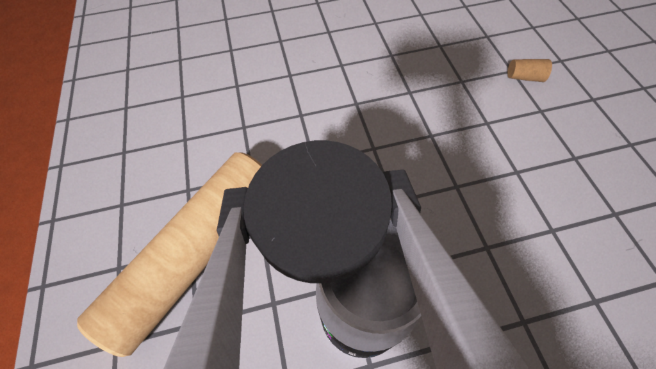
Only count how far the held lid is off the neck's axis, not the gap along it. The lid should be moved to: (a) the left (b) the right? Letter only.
b
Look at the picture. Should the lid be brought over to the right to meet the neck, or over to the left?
right
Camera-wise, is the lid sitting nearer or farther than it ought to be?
farther
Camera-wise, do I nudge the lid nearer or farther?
nearer
